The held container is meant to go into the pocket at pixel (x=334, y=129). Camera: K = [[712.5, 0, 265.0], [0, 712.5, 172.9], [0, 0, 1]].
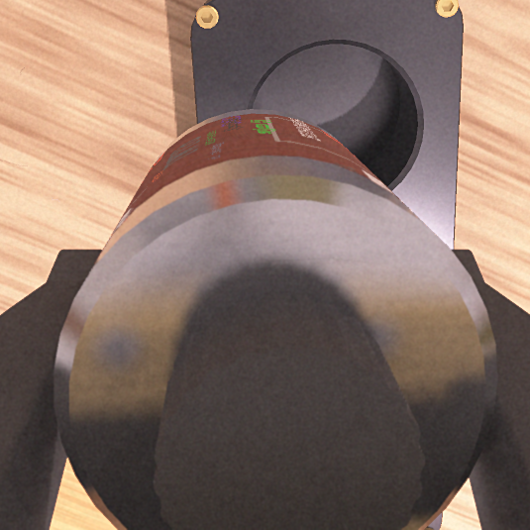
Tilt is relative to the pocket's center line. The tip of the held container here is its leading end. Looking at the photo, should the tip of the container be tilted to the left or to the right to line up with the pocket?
To the right.

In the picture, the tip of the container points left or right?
left

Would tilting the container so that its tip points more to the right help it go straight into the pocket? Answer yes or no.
yes

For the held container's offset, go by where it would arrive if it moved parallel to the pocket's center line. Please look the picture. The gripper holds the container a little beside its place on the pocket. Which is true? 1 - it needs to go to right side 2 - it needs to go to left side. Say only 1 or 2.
1

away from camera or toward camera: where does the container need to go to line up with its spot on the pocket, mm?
away from camera, 7 mm

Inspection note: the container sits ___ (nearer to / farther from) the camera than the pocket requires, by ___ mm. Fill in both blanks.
Nearer to, 7 mm

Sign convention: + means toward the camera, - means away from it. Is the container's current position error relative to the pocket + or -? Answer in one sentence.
The error is +.

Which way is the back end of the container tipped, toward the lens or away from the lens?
Toward the lens

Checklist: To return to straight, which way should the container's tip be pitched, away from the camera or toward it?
The tip should be pitched 7° toward the camera.

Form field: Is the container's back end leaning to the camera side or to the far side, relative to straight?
The back end leans 7° to the camera side.
